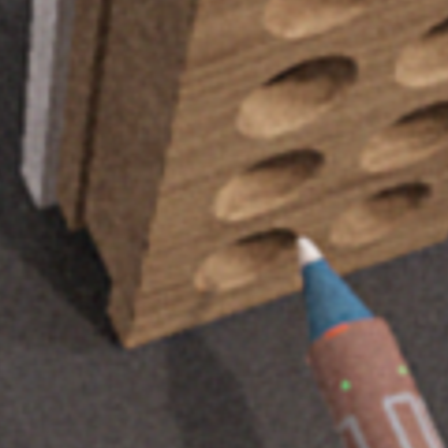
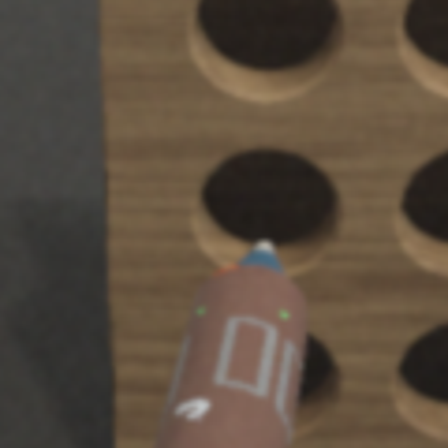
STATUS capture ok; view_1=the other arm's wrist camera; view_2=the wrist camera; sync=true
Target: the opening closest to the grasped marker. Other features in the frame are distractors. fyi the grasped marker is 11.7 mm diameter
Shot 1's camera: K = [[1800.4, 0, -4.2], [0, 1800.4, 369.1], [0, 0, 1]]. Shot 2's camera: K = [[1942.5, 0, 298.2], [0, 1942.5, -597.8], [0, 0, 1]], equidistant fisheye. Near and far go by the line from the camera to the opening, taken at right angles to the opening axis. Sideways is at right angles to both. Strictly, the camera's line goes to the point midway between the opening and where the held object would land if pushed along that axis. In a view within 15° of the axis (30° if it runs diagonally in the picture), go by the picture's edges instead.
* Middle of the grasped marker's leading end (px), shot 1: [301, 240]
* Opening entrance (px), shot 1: [269, 184]
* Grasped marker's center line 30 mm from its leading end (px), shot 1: [384, 428]
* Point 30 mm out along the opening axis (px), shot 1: [361, 365]
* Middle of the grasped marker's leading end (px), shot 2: [264, 246]
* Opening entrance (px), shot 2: [266, 215]
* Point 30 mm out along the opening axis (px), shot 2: [260, 346]
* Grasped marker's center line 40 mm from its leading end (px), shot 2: [226, 430]
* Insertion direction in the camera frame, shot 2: [0.00, -0.05, 1.00]
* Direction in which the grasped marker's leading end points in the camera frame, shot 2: [0.07, -0.01, 1.00]
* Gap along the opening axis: 10.2 mm
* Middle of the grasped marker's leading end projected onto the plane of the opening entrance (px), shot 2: [266, 205]
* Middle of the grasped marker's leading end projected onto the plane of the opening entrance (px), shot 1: [271, 180]

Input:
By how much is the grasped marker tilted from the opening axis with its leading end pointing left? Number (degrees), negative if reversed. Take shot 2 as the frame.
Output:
-4

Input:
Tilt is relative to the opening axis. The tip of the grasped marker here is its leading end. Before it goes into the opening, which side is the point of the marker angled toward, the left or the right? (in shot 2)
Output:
It's angled toward the right.

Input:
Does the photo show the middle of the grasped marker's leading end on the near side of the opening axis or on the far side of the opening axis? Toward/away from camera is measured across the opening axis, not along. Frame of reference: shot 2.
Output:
Near side

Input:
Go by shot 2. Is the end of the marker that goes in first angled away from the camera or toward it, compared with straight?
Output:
away

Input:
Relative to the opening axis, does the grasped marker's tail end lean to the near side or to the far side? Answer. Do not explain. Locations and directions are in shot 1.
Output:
Near side
